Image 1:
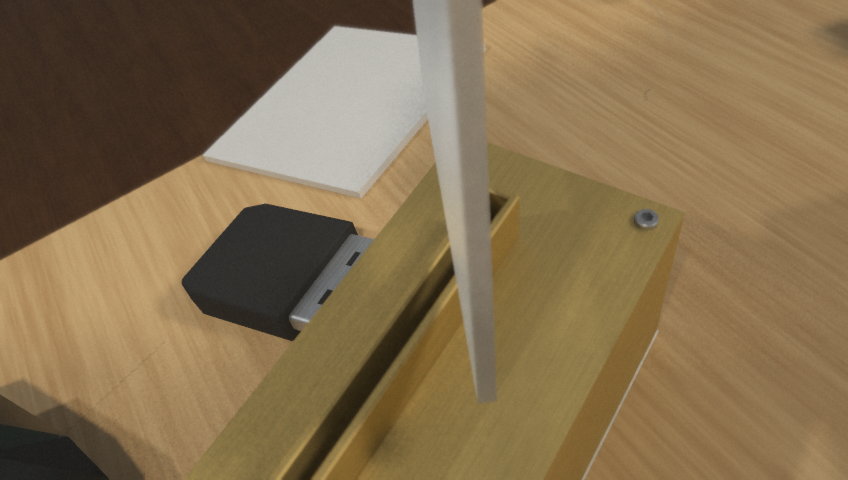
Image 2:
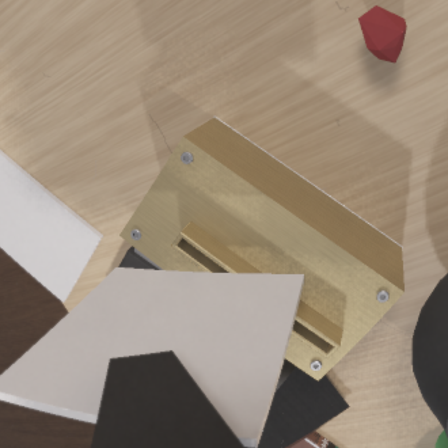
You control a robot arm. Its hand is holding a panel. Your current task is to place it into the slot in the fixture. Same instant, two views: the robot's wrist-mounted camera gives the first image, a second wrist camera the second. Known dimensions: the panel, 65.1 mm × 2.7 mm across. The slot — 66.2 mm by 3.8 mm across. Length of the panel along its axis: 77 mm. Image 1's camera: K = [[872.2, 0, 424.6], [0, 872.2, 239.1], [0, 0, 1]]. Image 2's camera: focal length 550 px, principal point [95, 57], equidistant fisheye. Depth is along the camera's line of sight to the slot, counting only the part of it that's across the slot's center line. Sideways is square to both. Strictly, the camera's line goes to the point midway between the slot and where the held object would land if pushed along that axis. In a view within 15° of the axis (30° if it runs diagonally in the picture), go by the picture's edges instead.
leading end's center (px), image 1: [454, 224]
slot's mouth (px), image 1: [399, 331]
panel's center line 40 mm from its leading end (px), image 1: [437, 26]
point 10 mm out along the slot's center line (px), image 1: [394, 293]
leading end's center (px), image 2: [206, 275]
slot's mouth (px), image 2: [255, 298]
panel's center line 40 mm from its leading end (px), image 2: [165, 338]
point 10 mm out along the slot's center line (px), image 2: [248, 312]
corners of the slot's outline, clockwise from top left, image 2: [181, 238], [333, 347], [326, 354], [176, 246]
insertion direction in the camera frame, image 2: [0.48, -0.07, 0.88]
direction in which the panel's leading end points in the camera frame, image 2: [0.44, -0.09, 0.89]
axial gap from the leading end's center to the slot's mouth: 6.4 mm
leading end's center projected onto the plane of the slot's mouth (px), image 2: [211, 267]
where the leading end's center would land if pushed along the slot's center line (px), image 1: [456, 249]
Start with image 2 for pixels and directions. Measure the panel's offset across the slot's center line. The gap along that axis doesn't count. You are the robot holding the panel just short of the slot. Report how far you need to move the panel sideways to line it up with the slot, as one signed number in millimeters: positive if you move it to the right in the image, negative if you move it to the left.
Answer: +18.5 mm
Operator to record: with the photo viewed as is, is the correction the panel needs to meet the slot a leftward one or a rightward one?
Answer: Rightward
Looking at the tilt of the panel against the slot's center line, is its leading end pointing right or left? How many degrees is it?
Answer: left, 2 degrees
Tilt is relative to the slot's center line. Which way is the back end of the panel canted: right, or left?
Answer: It's canted right.
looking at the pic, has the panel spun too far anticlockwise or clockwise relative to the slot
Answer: anticlockwise
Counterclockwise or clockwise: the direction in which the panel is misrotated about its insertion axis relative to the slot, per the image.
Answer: counterclockwise
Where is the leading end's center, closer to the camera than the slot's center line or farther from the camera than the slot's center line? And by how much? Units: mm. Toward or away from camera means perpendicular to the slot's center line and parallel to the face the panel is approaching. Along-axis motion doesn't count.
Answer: closer, 2.1 mm
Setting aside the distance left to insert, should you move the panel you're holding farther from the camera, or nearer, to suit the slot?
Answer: Farther
